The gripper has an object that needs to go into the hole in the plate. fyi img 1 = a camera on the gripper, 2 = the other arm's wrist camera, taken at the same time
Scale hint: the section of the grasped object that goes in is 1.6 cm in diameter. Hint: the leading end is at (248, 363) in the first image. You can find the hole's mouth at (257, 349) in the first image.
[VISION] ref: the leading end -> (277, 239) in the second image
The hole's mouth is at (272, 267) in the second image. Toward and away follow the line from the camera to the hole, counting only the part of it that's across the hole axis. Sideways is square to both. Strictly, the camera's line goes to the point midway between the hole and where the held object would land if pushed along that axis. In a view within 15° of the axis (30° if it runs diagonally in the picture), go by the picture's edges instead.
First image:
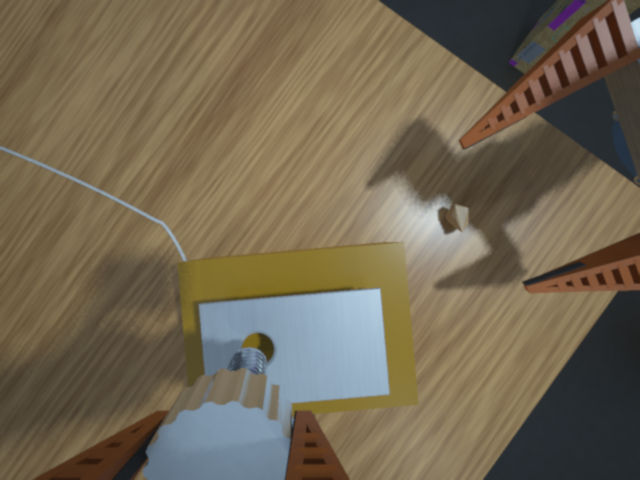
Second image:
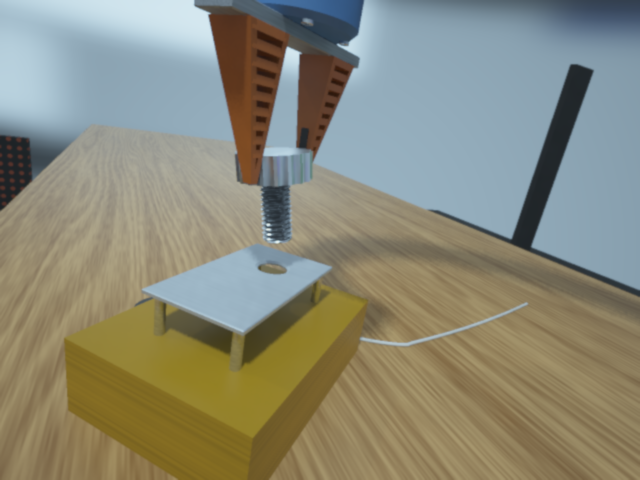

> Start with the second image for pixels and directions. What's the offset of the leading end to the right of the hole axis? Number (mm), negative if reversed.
0.7
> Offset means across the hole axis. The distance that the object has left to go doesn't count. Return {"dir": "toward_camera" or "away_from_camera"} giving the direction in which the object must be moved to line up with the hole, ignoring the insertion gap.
{"dir": "away_from_camera"}
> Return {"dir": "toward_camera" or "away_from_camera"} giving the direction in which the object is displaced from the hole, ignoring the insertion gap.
{"dir": "toward_camera"}
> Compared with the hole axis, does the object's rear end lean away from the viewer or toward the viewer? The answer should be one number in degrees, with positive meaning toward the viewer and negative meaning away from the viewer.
1
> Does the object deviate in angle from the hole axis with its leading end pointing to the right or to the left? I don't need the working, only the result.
right
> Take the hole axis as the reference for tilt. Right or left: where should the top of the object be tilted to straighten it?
right
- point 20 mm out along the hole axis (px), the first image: (246, 369)
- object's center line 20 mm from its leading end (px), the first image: (240, 396)
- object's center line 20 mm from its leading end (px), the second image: (276, 202)
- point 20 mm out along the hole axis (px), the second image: (277, 232)
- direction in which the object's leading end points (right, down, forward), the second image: [0.01, 0.94, 0.34]
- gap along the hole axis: 16.9 mm
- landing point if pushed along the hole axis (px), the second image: (273, 267)
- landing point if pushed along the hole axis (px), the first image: (257, 347)
